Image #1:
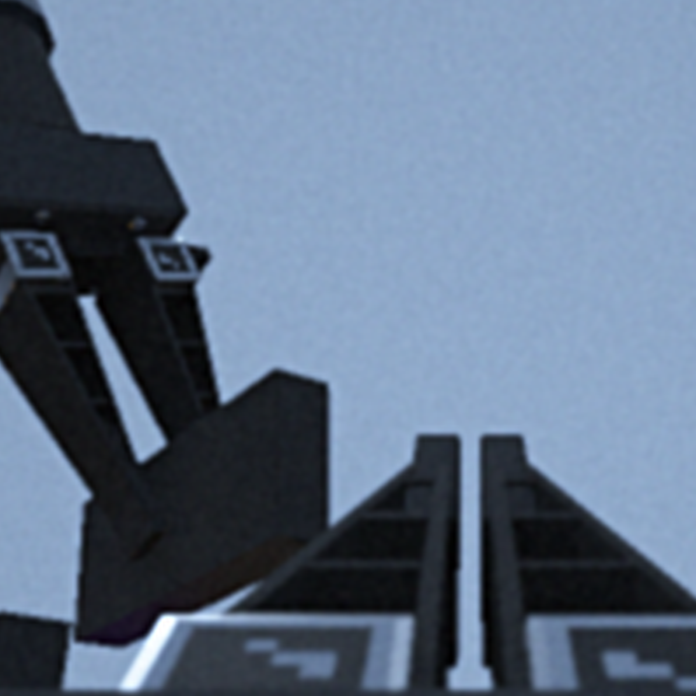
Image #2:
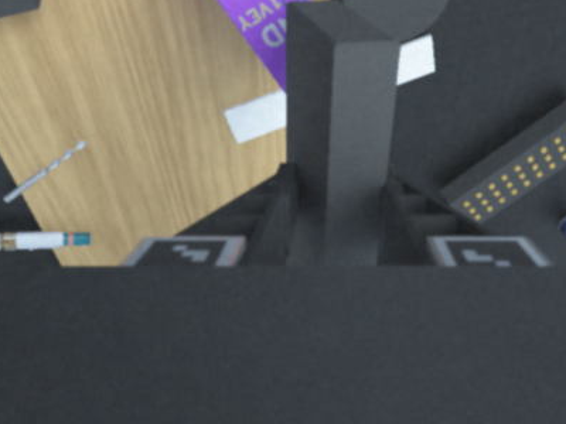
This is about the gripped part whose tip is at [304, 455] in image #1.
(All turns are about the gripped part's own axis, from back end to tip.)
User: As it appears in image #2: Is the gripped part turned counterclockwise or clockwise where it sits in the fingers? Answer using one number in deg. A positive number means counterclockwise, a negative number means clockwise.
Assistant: +18.3
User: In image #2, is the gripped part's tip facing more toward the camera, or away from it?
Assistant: Away
